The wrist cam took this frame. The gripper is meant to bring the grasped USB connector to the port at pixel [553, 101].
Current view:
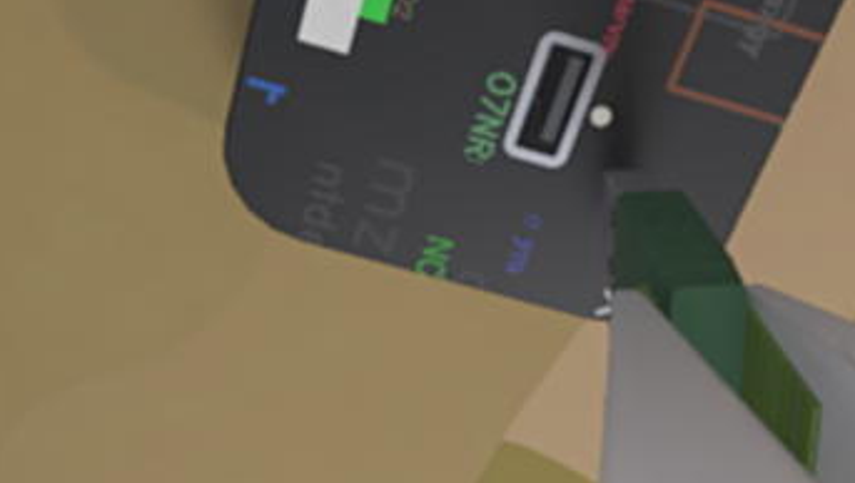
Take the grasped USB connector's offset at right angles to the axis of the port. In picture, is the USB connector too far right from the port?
Yes

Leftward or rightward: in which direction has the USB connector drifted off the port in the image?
Rightward

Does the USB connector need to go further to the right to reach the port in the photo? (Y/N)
N

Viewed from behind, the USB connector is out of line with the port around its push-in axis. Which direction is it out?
Counterclockwise

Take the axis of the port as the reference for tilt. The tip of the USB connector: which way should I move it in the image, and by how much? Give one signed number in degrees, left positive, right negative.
-7.9°

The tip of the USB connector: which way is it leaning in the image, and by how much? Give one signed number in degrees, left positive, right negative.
7.9°

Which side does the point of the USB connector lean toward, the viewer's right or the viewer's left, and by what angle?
The viewer's left, 7.9°

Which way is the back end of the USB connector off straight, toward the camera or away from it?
Toward the camera, by 9.0°.

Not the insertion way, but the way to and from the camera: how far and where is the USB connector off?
13.4 mm too far from the camera

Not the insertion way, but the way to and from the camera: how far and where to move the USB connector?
13.4 mm closer to the camera

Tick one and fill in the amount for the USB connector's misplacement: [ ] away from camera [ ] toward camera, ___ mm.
Away from camera, 13.4 mm
